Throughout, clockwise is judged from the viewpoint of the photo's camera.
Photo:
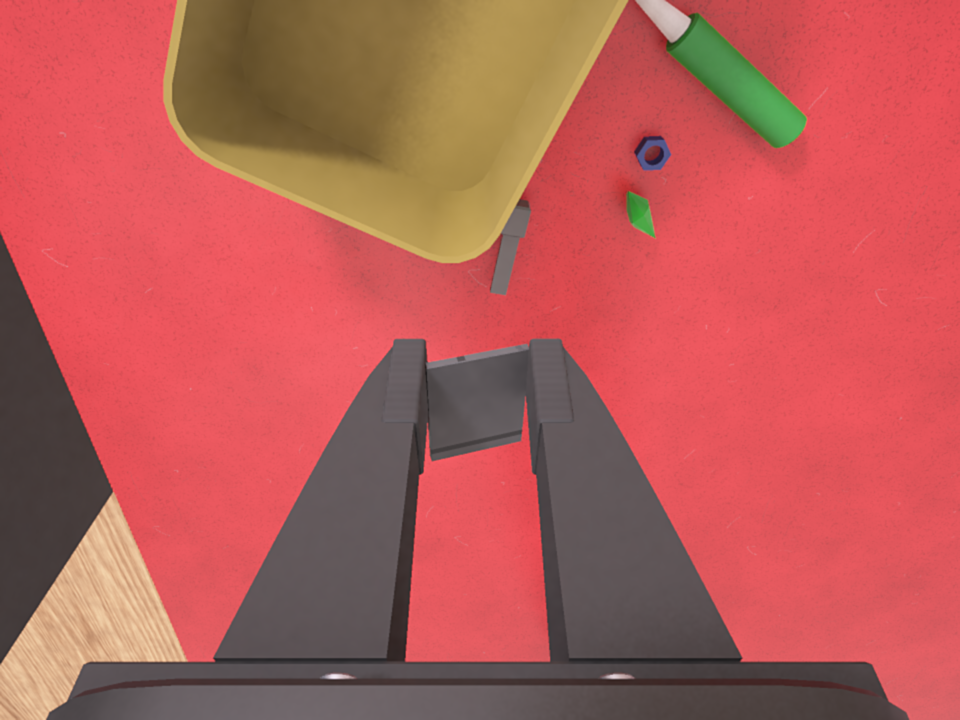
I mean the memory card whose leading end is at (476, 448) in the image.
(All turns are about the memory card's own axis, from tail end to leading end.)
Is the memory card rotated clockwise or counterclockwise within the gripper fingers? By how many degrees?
counterclockwise, 17°
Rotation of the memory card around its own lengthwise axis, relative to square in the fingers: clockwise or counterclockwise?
counterclockwise
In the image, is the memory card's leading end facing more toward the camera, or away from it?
away
